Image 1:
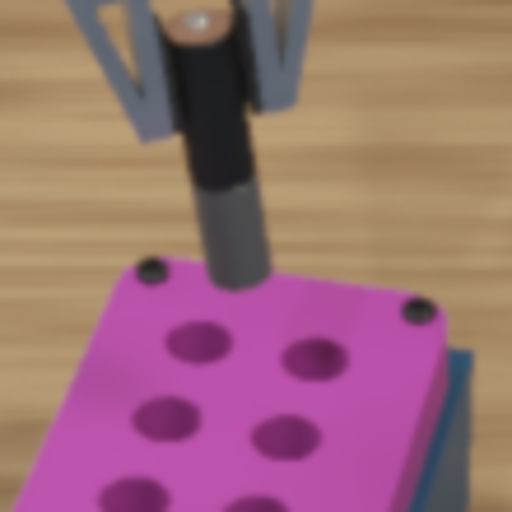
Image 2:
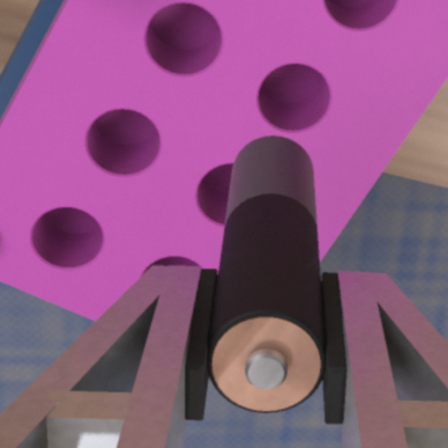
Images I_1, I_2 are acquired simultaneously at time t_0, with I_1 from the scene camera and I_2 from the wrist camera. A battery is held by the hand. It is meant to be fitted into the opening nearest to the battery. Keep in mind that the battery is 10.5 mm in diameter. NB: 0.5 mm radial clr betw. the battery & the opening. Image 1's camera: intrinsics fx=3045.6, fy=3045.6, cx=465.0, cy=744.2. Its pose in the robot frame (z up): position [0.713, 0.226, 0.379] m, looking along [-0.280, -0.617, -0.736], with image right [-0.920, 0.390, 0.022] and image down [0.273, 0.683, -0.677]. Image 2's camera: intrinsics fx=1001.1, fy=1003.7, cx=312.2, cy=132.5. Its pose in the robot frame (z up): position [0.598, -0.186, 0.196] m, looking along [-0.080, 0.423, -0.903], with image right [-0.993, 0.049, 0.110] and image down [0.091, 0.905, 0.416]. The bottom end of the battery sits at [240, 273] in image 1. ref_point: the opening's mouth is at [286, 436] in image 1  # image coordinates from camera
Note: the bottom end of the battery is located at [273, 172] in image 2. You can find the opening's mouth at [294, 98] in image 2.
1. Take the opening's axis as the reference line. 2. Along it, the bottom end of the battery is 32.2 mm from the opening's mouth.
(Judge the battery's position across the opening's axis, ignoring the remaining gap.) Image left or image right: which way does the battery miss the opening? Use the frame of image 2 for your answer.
Image left
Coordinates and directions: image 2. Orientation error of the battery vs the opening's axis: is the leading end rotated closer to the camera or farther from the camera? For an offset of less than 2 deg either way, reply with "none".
Farther
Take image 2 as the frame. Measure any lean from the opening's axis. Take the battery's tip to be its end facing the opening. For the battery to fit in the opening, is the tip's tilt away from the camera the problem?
Yes
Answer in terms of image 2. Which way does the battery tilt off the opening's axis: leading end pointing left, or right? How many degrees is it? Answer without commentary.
4 deg right
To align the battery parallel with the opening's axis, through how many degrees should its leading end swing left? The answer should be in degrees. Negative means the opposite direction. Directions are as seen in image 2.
4
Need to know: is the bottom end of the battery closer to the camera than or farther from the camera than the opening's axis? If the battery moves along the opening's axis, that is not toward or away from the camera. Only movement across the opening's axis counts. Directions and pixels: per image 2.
Closer
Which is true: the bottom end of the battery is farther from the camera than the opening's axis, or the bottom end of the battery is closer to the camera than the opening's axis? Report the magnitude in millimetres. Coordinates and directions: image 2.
4.3 mm closer
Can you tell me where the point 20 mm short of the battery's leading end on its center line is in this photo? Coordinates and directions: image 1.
[221, 164]
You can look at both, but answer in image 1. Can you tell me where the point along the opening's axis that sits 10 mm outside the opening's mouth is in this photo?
[285, 389]
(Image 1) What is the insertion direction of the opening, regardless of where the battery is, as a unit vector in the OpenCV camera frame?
[-0.02, 0.68, 0.74]
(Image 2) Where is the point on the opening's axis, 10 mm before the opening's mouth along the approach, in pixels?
[300, 124]
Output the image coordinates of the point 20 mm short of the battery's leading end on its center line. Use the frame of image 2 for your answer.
[270, 242]
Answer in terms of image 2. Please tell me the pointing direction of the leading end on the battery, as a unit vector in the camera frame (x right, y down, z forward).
[-0.02, -0.34, 0.94]
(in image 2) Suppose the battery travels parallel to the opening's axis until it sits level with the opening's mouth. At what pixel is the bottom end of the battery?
[257, 80]
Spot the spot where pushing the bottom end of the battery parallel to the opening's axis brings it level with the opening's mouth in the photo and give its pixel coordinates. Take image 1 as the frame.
[246, 430]
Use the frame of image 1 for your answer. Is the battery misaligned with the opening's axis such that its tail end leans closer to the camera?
No
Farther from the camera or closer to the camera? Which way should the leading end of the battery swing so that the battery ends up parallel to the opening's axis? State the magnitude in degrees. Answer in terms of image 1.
3 deg farther
